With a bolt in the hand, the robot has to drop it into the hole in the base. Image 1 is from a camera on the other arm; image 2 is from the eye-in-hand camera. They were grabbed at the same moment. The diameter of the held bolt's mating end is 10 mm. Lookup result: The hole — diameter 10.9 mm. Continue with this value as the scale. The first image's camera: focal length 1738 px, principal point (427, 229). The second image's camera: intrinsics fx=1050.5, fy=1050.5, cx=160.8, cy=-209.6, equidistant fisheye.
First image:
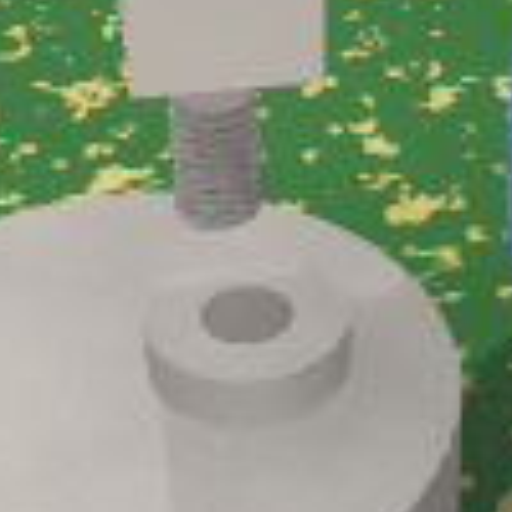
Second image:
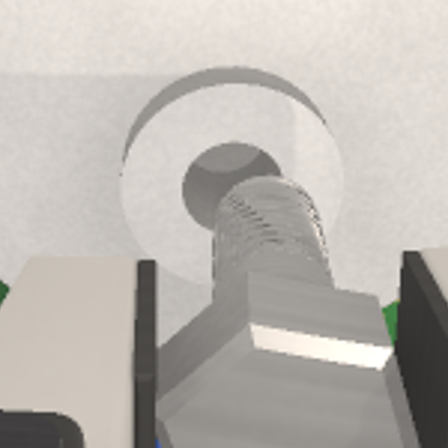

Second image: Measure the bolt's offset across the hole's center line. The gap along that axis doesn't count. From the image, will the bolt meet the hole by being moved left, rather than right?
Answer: Yes

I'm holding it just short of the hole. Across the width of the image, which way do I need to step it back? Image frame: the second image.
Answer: To the left.

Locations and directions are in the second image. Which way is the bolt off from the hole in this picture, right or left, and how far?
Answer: Right, 2.5 mm

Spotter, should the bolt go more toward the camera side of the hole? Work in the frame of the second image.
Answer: No

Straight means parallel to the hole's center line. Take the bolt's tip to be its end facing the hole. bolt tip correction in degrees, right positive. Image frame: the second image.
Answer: -3
